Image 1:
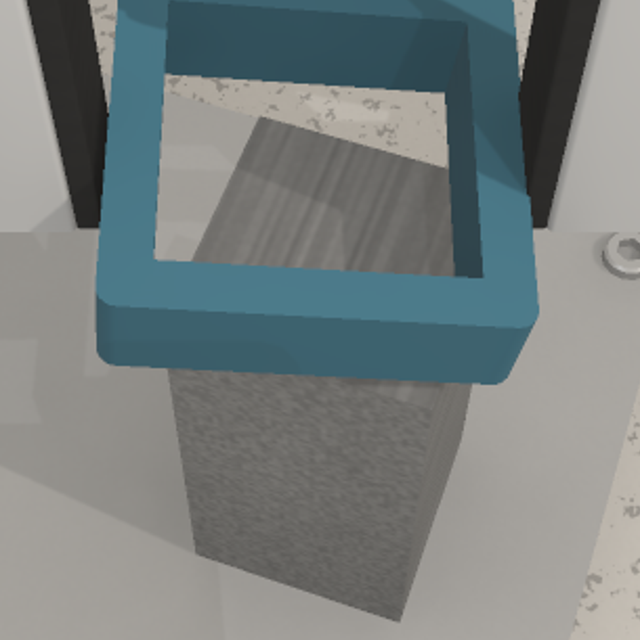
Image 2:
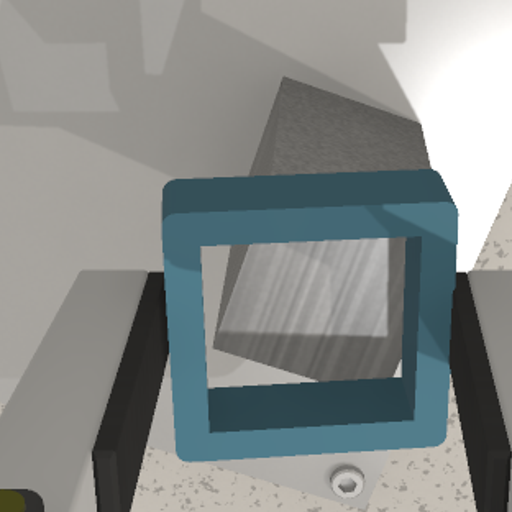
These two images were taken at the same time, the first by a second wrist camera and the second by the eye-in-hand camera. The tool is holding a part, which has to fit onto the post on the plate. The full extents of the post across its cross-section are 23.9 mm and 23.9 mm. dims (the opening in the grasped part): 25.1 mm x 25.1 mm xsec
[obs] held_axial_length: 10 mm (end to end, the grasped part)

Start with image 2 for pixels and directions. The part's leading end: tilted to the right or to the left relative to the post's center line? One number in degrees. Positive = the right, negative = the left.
-6
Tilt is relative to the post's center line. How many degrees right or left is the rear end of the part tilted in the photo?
6° right.
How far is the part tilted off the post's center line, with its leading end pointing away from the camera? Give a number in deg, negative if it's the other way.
-2
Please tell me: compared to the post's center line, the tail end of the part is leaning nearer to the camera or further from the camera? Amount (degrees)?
further, 2°
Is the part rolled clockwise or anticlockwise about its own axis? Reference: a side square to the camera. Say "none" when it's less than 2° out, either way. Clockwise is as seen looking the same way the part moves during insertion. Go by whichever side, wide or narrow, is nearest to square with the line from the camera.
clockwise
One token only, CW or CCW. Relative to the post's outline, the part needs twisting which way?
CW
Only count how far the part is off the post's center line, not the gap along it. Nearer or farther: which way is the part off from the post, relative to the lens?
Nearer
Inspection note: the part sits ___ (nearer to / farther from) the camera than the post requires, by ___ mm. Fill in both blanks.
Nearer to, 2.4 mm
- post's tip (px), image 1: (340, 254)
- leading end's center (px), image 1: (305, 201)
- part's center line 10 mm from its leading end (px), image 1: (319, 133)
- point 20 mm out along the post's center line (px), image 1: (346, 109)
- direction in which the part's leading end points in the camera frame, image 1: [-0.11, 0.49, 0.87]
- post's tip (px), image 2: (328, 298)
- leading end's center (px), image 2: (304, 297)
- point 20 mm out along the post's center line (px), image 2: (329, 376)
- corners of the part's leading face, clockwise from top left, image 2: (161, 178), (442, 167), (431, 401), (176, 417)
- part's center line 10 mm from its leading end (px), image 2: (312, 337)
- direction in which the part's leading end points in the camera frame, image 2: [-0.11, -0.45, 0.89]
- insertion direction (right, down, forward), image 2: [0.00, -0.41, 0.91]
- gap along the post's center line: 4.4 mm
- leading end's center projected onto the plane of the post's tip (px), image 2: (305, 281)
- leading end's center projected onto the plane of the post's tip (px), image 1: (305, 231)
